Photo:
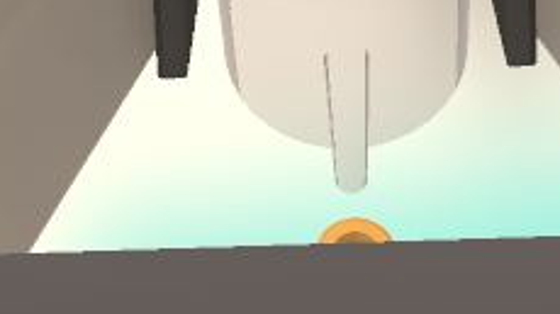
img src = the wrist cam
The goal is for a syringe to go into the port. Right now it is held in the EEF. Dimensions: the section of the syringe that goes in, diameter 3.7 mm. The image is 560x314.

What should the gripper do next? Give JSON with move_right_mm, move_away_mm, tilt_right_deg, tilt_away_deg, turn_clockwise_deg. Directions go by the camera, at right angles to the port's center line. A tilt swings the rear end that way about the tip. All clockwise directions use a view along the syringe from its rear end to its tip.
{"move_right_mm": 0.1, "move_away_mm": 0.1, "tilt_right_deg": 0, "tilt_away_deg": 0, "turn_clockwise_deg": 0}
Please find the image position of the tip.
[351, 178]
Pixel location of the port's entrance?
[355, 253]
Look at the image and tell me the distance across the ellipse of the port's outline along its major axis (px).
47 px
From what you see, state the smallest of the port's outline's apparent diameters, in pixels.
43 px
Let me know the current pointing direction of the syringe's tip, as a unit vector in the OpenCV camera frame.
[0.06, 0.64, 0.77]
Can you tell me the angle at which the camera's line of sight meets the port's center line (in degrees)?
26°
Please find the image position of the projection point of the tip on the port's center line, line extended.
[352, 177]
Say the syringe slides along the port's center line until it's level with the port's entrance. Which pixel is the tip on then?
[354, 254]
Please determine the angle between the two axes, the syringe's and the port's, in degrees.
0°
